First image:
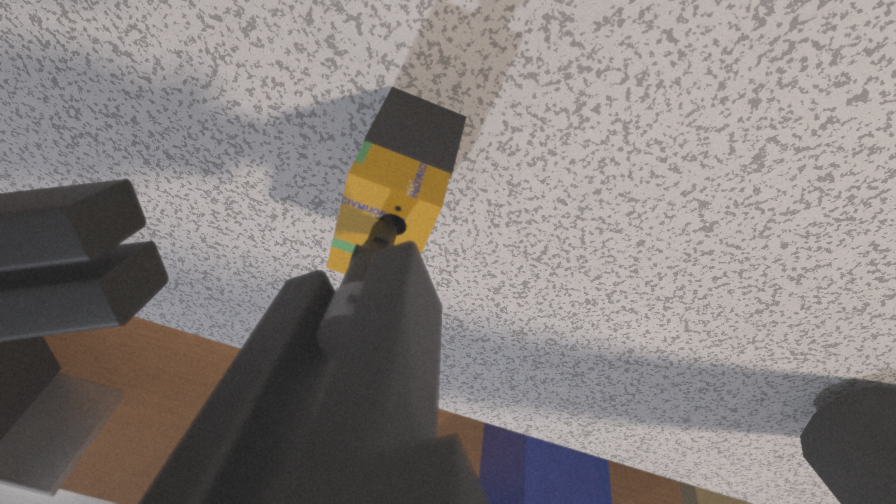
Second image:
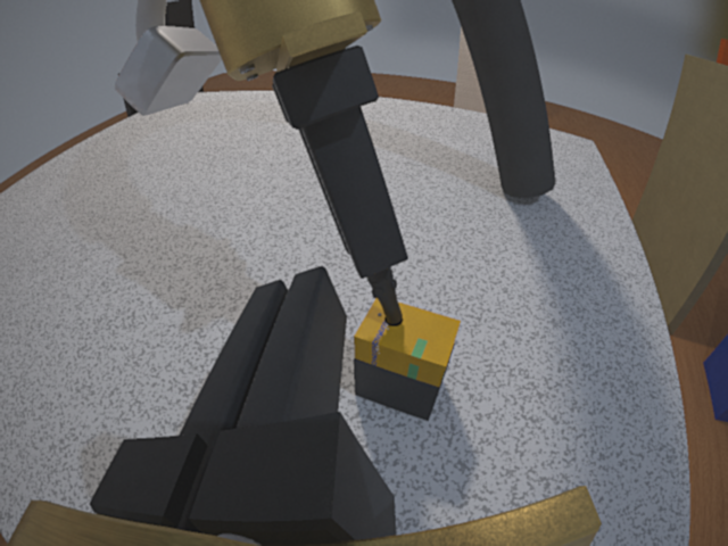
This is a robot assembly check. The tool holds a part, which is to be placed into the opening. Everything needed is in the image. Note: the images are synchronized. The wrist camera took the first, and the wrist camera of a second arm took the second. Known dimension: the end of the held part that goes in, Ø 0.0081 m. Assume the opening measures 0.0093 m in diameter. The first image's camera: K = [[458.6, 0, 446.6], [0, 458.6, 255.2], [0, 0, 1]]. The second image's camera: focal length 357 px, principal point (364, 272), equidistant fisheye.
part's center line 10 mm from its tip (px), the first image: (379, 244)
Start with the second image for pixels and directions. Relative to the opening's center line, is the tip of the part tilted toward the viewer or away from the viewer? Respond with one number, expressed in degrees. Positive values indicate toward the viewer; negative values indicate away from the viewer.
6.8
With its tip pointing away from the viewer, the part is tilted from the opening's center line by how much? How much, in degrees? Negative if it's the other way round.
-6.8
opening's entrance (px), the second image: (393, 319)
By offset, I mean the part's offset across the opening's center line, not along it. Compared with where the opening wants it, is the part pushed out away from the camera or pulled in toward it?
Pulled in
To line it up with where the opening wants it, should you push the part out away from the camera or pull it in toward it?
Push out
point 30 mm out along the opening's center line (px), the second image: (397, 273)
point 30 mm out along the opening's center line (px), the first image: (366, 295)
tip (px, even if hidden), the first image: (384, 231)
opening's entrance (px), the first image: (392, 224)
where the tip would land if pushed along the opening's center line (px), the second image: (394, 322)
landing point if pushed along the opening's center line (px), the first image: (386, 225)
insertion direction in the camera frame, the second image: [0.00, 0.75, 0.66]
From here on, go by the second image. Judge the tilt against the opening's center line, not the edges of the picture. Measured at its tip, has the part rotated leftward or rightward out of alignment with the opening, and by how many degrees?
Rightward, 18.8°
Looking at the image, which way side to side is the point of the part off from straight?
Right
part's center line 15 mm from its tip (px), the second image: (386, 294)
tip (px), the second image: (394, 318)
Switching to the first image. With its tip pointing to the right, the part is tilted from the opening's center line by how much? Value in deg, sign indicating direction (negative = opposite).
-0.8
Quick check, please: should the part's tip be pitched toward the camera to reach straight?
Yes
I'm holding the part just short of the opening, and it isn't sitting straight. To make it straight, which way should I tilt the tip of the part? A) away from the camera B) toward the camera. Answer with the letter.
B
